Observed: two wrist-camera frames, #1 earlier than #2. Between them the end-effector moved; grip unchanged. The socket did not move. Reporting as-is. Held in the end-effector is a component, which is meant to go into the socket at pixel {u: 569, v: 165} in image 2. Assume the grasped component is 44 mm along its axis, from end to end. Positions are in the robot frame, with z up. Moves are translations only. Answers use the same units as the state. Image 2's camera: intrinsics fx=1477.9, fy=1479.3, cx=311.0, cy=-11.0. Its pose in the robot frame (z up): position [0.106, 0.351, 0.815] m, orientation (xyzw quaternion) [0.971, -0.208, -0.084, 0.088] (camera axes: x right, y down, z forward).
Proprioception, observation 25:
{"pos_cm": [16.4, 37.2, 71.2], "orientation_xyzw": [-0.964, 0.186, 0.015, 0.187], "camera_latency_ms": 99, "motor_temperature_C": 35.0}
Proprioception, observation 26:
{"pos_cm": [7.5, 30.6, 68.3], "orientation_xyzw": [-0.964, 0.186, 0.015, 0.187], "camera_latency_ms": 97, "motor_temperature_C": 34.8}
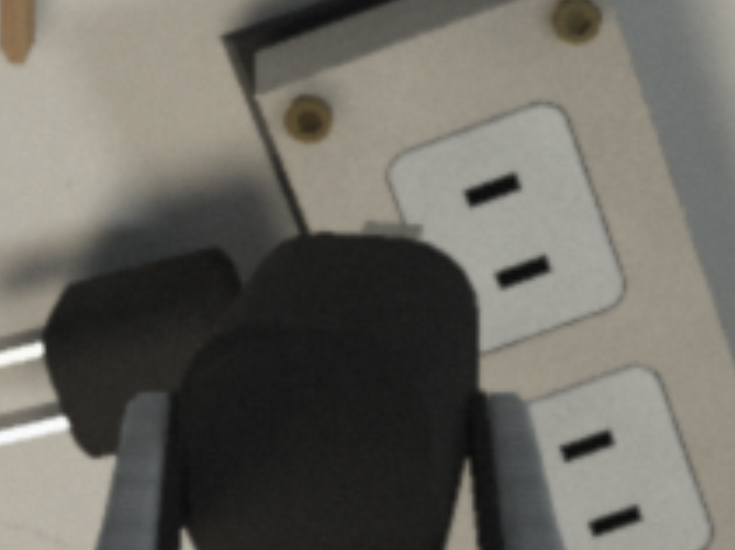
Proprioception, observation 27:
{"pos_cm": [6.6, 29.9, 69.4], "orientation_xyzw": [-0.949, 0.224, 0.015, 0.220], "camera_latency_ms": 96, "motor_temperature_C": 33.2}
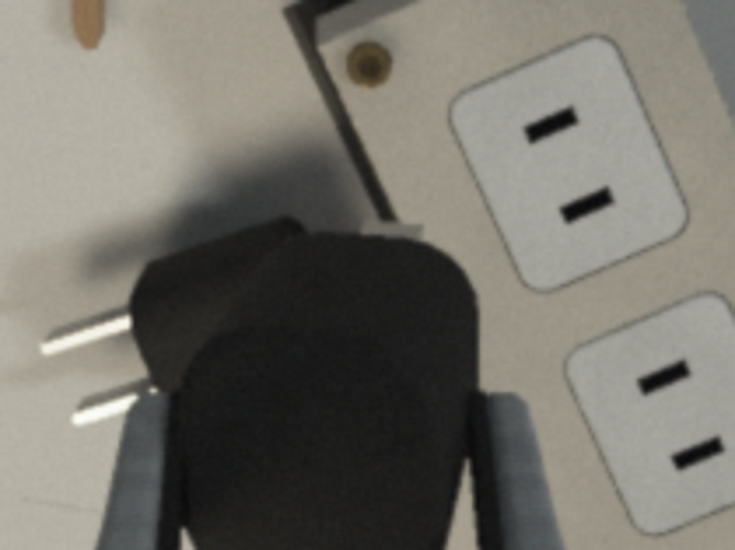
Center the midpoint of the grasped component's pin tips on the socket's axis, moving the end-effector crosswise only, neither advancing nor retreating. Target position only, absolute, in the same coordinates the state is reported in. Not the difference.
[9.1, 28.9, 69.1]
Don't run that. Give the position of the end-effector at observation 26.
[7.5, 30.6, 68.3]
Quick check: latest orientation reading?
[-0.949, 0.224, 0.015, 0.220]
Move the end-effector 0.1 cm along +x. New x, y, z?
[6.7, 29.9, 69.4]
